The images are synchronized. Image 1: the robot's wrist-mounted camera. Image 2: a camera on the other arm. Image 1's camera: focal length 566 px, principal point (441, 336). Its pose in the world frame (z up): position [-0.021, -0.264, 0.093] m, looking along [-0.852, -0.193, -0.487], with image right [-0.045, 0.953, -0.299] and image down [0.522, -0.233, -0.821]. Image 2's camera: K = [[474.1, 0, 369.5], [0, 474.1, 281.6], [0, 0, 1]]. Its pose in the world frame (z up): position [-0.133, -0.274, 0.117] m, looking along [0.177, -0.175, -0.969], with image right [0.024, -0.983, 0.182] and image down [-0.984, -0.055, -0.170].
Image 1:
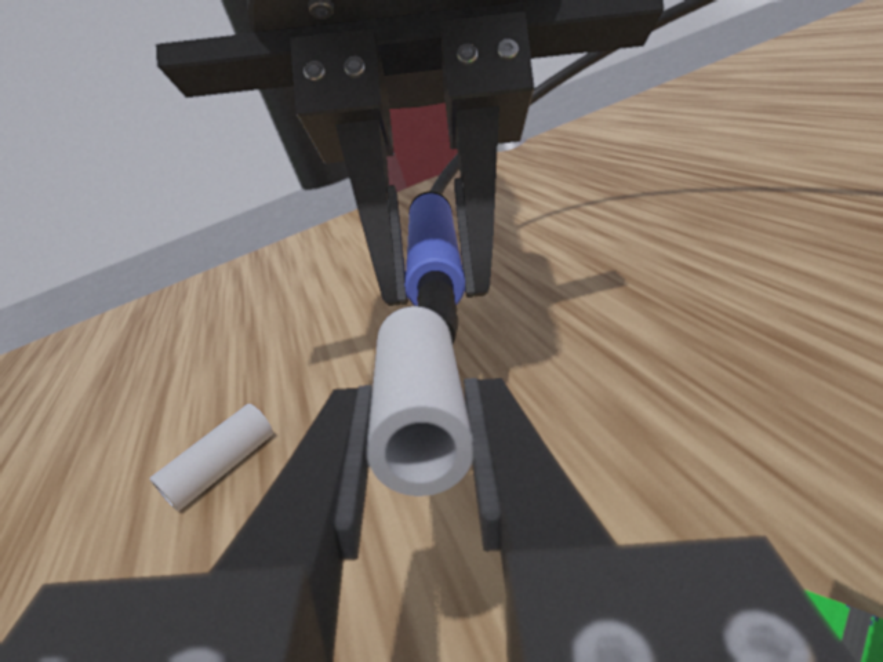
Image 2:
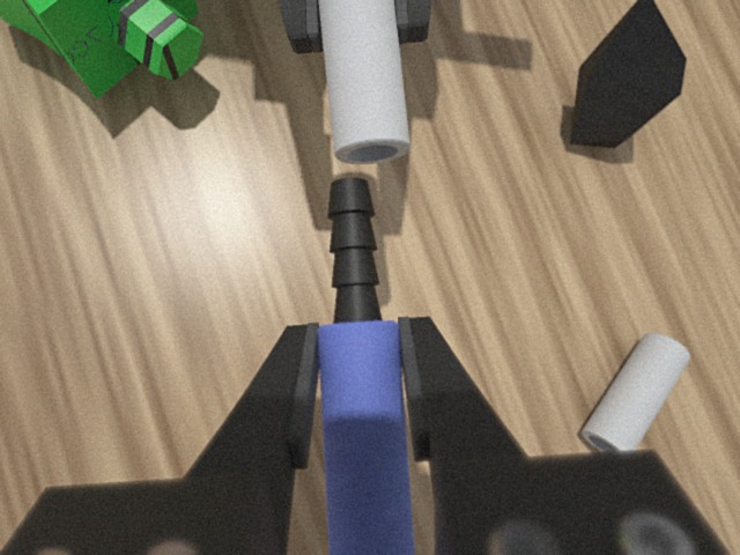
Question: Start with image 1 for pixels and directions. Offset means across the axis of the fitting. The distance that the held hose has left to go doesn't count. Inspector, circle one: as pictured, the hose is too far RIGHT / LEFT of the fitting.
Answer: Left
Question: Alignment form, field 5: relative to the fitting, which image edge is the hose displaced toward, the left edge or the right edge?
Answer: Left edge
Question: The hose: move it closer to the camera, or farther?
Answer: Farther
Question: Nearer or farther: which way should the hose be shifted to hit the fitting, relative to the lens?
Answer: Farther
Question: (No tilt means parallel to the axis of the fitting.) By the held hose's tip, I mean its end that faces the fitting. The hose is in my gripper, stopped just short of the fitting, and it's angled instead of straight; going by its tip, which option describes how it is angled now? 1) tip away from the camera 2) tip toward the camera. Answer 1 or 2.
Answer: 1
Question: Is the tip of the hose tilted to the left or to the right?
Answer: The tip is tilted to the left.
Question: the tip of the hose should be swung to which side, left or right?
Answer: right
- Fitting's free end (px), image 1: (438, 336)
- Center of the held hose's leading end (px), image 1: (414, 340)
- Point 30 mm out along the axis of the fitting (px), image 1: (446, 445)
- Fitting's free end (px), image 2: (349, 183)
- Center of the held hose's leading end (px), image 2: (372, 153)
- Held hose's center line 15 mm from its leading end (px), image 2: (362, 59)
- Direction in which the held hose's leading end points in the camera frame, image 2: [0.11, 0.99, -0.03]
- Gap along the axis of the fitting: 4.0 mm
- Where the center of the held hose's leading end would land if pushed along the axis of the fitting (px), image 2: (374, 178)
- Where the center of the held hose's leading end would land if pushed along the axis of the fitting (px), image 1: (414, 329)
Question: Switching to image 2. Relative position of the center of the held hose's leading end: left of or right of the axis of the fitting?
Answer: Right
